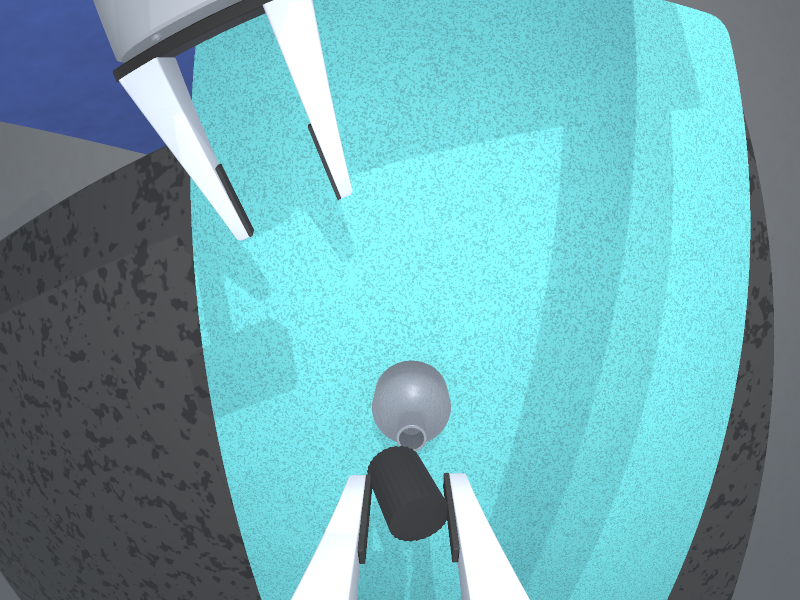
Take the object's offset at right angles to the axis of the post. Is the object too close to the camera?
Yes.
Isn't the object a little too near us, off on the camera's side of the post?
Yes
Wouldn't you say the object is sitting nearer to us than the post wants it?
Yes
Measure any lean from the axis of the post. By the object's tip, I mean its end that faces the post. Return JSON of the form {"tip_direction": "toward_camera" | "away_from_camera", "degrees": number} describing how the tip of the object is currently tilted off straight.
{"tip_direction": "toward_camera", "degrees": 7}
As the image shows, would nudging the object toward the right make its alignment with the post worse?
No
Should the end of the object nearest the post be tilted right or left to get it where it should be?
right
